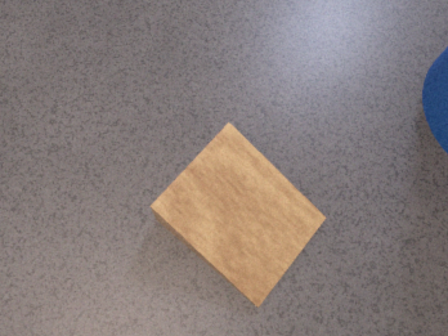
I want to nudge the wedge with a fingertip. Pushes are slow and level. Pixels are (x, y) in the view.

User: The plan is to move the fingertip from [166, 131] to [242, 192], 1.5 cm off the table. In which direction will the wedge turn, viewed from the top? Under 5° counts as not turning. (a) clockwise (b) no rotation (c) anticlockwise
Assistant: a
